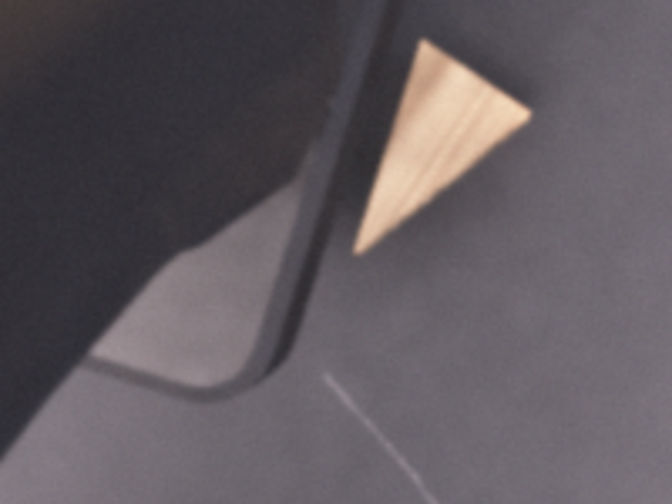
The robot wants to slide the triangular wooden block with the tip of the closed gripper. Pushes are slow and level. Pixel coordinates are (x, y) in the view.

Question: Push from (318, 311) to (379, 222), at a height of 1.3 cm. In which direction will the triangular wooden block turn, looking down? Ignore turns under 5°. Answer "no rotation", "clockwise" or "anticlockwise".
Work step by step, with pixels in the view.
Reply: In the view, it goes mostly up.
The center of mass is at (437, 138).
The push's line passes through the center of mass.
Pushing up, through the center of mass, slides it with almost no turn.
Answer: no rotation
